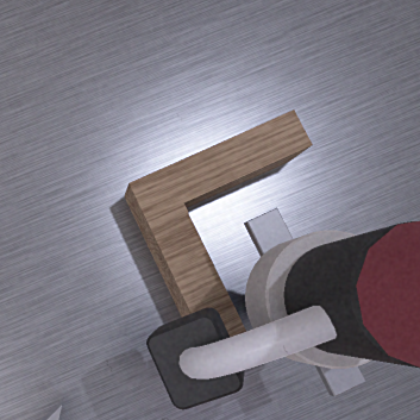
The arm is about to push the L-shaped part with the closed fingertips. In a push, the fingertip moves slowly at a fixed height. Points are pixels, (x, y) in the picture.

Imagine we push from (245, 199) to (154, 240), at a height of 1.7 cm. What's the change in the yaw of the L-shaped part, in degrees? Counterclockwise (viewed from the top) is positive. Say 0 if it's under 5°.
0
